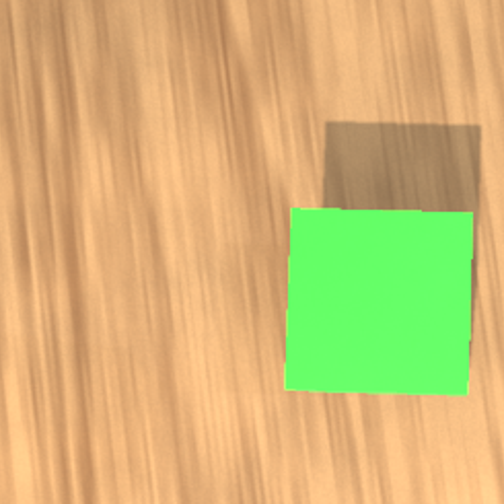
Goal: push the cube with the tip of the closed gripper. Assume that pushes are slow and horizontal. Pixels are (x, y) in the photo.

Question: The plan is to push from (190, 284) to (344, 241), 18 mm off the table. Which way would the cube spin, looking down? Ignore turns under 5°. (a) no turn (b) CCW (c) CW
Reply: c
